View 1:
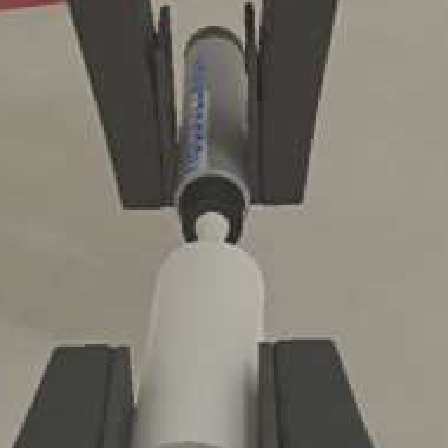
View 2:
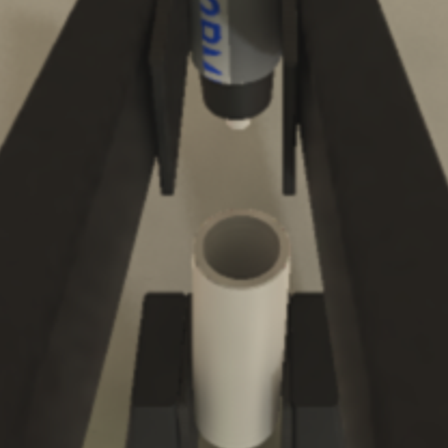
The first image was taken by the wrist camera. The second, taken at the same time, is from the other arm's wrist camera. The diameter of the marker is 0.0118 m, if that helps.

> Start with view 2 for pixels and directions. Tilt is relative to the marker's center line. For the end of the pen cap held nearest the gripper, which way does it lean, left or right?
left
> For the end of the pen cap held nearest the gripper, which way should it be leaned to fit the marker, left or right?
right
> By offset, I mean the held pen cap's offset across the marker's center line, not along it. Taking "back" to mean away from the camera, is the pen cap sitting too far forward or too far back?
too far forward
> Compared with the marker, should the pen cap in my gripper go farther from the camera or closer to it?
It should go farther from the camera.
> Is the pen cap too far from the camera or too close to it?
Too close to the camera, by 5.8 mm.
